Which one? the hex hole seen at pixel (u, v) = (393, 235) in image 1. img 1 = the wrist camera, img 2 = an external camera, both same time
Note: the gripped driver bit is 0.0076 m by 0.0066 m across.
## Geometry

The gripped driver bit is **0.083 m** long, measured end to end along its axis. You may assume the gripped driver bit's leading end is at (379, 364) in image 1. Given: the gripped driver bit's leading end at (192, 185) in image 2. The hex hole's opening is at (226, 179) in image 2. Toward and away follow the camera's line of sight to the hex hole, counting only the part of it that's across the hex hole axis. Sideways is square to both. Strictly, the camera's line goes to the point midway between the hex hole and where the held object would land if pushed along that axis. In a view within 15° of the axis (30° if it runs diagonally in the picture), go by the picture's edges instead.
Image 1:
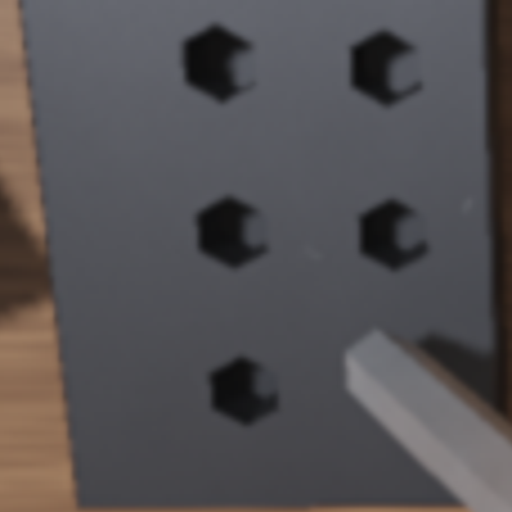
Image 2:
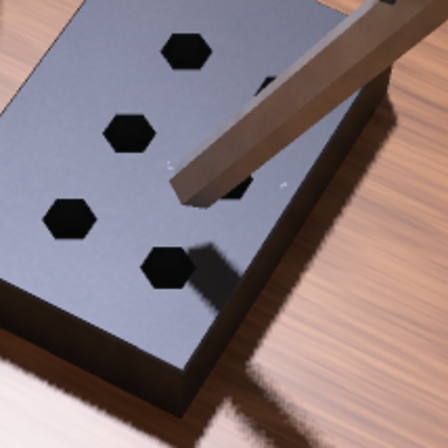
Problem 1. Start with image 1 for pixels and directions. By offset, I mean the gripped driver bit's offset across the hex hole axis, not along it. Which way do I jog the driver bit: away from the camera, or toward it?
toward

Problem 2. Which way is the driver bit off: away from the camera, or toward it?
away

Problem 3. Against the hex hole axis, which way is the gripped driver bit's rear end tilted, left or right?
Right

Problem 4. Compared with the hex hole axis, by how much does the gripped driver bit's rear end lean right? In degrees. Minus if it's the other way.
21.7

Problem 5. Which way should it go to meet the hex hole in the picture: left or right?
Left

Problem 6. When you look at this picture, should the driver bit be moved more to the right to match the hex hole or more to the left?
left
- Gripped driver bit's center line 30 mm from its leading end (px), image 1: (485, 461)
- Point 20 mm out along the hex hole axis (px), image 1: (363, 289)
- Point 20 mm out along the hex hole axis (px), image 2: (233, 96)
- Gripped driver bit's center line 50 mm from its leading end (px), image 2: (372, 37)
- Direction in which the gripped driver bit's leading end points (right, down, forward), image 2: [-0.37, 0.24, 0.90]
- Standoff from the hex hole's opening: 11.5 mm
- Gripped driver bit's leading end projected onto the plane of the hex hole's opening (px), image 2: (190, 230)
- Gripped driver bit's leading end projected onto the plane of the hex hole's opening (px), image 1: (395, 329)

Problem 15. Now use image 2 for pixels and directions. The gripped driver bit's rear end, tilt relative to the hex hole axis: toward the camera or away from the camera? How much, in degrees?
Toward, 10.4°
